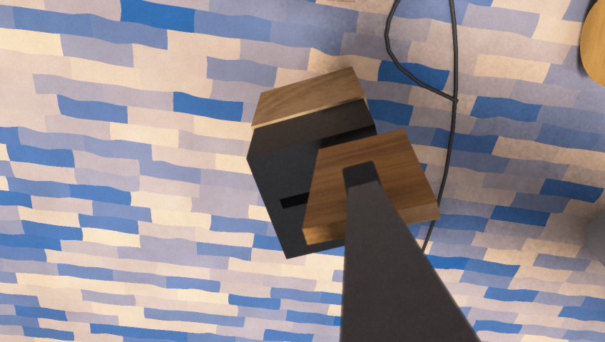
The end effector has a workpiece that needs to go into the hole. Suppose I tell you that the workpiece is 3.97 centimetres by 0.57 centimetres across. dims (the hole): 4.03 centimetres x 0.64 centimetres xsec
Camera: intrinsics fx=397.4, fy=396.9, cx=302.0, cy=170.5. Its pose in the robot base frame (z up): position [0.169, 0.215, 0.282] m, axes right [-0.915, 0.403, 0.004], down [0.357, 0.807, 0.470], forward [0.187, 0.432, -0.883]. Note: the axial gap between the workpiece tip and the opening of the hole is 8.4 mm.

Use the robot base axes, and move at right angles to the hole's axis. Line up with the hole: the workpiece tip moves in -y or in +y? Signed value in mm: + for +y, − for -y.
21.9

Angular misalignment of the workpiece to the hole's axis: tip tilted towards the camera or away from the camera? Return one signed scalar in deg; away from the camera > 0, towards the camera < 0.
7

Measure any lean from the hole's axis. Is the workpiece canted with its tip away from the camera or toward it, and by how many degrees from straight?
Tip away from the camera, 7°

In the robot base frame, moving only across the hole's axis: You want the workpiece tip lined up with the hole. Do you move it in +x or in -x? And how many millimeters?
+x, 30.5 mm

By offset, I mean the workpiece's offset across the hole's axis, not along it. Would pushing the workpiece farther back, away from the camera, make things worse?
No

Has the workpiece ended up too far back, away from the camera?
No

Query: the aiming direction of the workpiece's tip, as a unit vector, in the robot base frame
[-0.06, 0.13, -0.99]

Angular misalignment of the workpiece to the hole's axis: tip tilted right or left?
right

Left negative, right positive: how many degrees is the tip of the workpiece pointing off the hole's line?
5°

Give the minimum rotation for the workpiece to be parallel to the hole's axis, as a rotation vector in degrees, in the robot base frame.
[-8, -3, 0]

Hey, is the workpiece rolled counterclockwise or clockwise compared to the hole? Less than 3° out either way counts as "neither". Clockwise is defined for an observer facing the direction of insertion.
neither

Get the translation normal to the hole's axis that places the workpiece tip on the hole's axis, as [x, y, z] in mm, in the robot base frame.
[30.5, 21.9, 0.0]

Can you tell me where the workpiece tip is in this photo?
(361, 144)

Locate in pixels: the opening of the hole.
(318, 194)

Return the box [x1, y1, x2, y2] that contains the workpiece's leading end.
[318, 128, 406, 160]

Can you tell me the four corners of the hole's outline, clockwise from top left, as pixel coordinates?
(279, 199), (354, 180), (357, 190), (283, 209)

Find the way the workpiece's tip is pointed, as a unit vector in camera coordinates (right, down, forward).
[0.11, -0.38, 0.92]

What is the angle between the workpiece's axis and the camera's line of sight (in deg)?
19°

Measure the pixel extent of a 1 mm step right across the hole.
1.9

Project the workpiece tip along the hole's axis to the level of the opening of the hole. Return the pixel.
(359, 137)

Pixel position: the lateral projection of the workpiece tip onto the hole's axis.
(318, 203)

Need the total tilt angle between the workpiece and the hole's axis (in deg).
8°
